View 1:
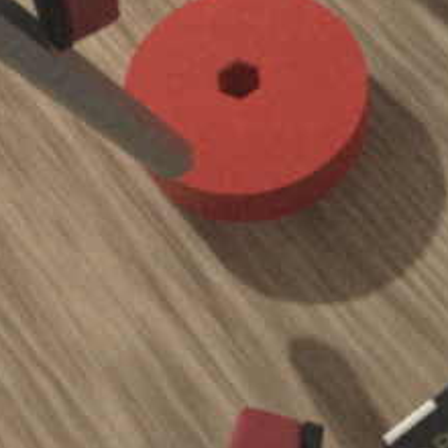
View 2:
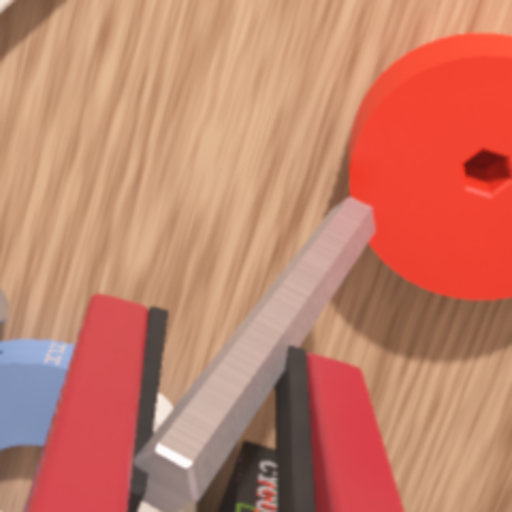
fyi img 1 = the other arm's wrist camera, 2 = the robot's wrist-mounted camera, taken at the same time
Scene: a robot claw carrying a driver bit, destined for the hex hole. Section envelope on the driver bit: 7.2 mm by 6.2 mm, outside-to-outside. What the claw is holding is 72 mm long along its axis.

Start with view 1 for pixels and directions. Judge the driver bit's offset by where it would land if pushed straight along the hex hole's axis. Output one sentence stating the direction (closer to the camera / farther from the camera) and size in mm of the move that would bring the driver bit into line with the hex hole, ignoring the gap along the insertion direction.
Move it 16 mm farther from the camera.

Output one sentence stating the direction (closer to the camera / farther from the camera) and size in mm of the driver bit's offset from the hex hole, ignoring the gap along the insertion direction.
The driver bit is 16 mm closer to the camera.

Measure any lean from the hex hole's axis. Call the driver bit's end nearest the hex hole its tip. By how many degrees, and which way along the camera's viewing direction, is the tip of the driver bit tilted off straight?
2.9° away from the camera

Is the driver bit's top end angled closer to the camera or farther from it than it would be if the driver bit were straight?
It's angled closer to the camera.

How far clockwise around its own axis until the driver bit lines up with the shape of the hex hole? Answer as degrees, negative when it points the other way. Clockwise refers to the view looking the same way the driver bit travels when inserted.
-0.9

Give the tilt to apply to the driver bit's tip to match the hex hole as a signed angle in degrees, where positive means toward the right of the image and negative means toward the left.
-16.8°
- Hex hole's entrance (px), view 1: [239, 79]
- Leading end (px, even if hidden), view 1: [176, 161]
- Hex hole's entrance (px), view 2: [486, 172]
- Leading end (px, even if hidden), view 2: [354, 219]
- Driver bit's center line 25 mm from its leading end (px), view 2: [307, 284]
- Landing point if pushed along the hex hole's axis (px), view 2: [353, 197]
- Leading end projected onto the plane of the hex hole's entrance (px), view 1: [183, 181]

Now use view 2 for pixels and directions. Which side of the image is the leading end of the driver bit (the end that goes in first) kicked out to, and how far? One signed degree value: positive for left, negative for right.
-13.5°

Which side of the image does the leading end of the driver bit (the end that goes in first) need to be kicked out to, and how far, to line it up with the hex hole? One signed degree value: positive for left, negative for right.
13.5°

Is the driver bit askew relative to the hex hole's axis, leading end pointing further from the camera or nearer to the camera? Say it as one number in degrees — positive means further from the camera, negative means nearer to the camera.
10.5

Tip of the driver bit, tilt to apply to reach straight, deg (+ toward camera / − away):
10.5°
